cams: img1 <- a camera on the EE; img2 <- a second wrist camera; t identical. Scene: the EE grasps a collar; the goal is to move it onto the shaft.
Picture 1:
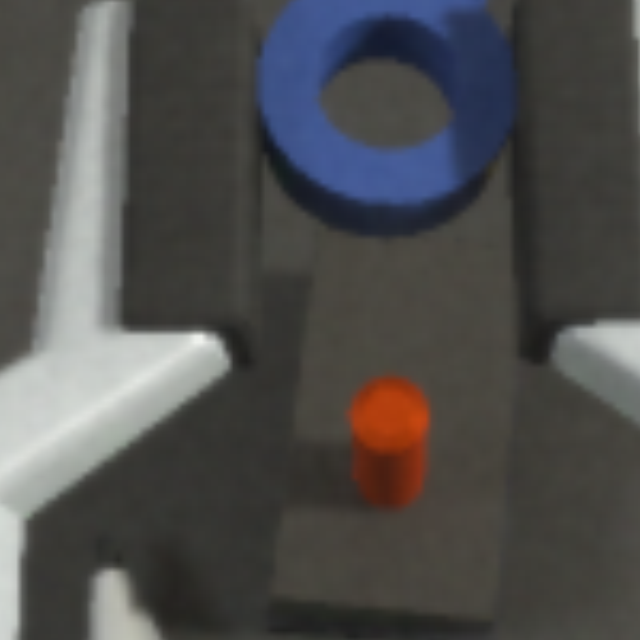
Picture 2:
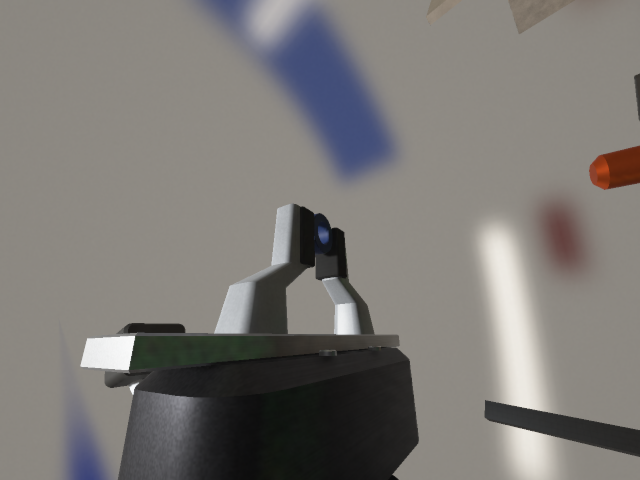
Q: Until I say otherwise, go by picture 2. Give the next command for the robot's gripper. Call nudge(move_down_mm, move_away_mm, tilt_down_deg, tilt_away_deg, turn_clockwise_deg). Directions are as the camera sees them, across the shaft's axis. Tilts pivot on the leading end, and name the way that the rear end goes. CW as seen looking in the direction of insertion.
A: nudge(-0.1, -0.1, 1, 4, 0)
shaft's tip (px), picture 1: x=389, y=410
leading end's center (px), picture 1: x=381, y=124
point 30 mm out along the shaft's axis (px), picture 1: x=387, y=334
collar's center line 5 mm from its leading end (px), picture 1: x=386, y=94
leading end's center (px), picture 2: x=323, y=233
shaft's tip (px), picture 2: x=593, y=174
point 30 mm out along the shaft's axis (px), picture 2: x=461, y=202
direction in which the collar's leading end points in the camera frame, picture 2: [0.87, -0.14, -0.46]
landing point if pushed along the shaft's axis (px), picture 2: x=593, y=175
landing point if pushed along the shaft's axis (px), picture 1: x=387, y=410
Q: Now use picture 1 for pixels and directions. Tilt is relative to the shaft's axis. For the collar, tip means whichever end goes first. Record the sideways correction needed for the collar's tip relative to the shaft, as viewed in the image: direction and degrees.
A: Right, 4.0°
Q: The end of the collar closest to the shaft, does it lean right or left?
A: It leans left.
